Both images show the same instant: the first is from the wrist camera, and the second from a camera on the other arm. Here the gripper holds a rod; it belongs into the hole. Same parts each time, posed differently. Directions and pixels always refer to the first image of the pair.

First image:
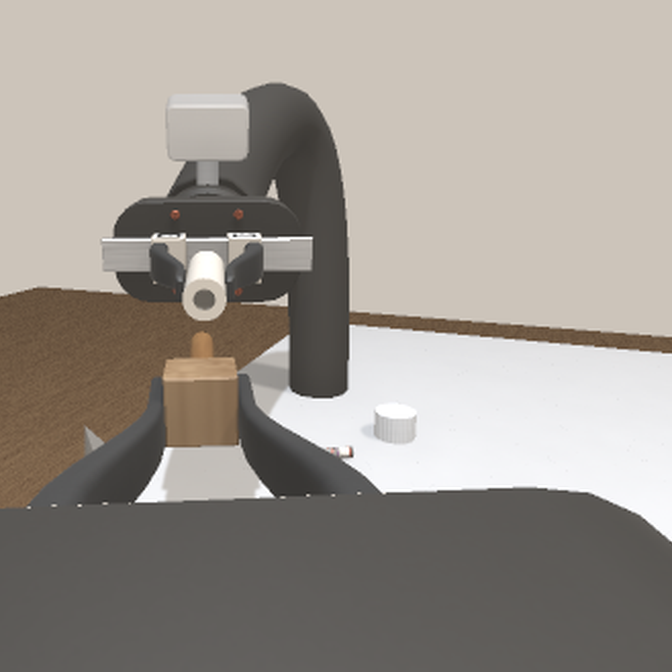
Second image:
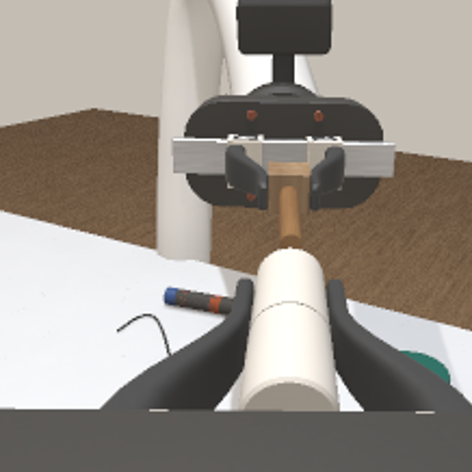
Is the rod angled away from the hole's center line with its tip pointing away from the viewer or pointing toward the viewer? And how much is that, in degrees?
Away, 5°
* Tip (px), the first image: x=201, y=342

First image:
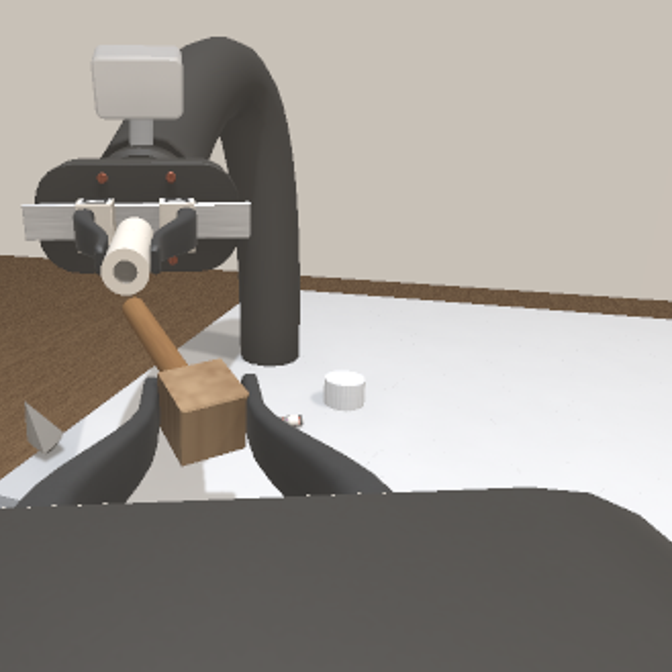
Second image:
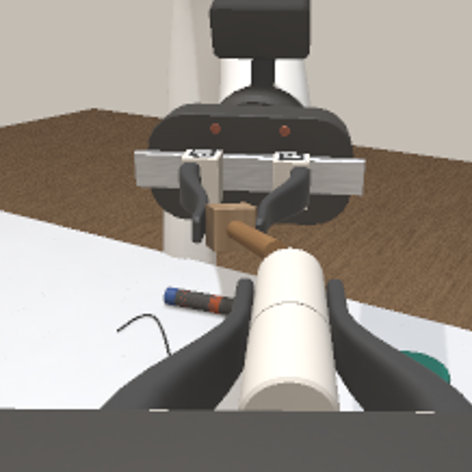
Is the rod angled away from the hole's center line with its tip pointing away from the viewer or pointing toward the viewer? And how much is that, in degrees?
Toward, 4°
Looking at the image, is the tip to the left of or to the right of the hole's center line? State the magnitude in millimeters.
Right, 5.2 mm
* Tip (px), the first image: x=133, y=308

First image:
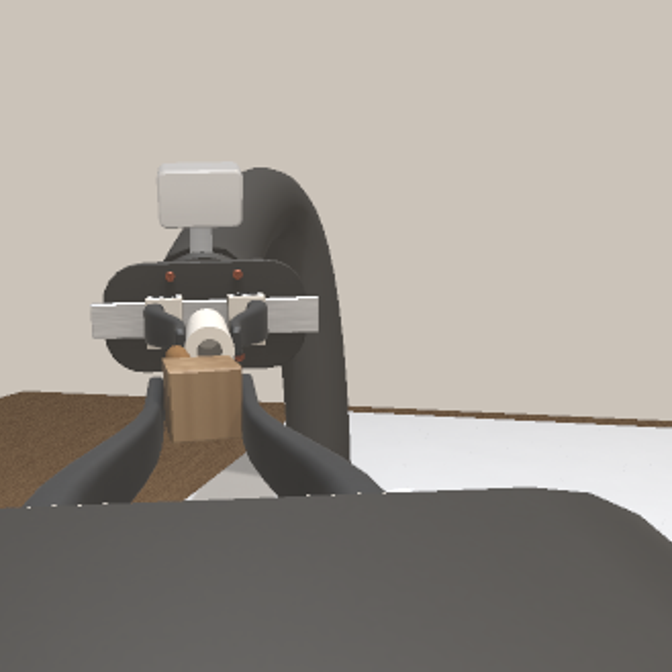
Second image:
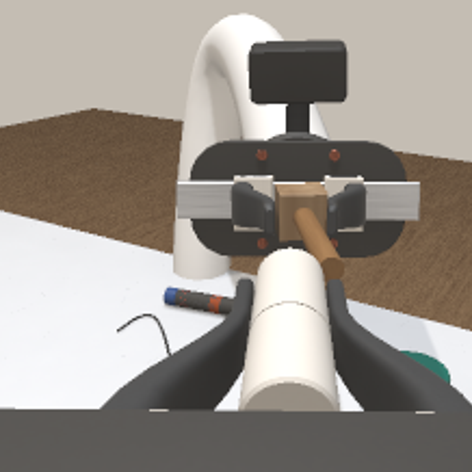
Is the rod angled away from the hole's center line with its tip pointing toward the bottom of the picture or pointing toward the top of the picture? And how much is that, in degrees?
0°
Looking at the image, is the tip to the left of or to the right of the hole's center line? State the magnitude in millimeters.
Left, 11.0 mm
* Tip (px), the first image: x=176, y=356

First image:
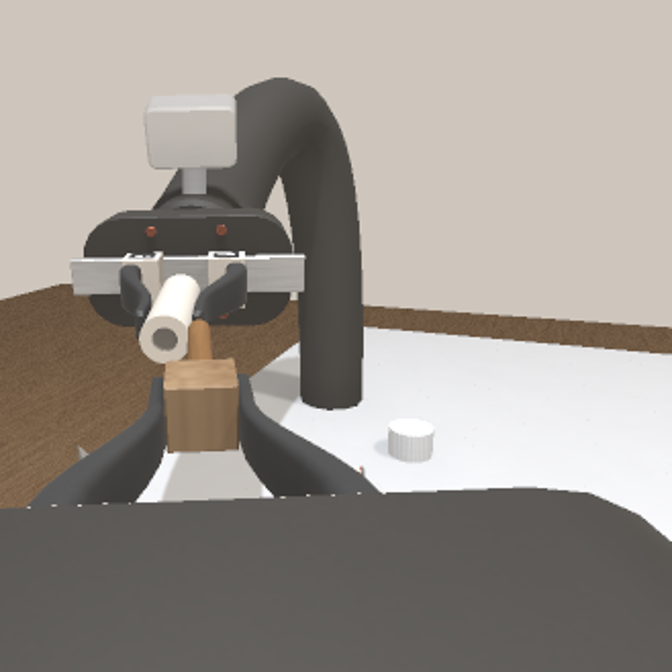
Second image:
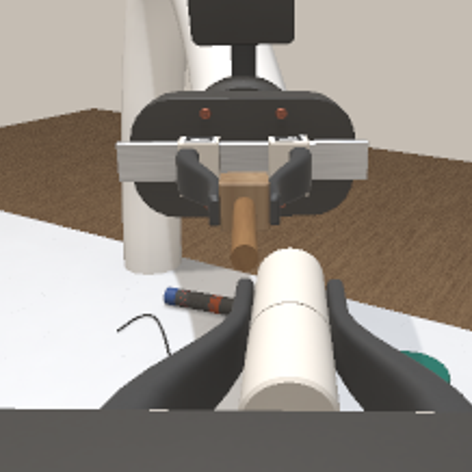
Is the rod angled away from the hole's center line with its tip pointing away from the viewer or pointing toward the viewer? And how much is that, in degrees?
Away, 1°
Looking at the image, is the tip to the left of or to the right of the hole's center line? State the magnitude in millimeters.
Right, 10.1 mm
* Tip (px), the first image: x=198, y=330
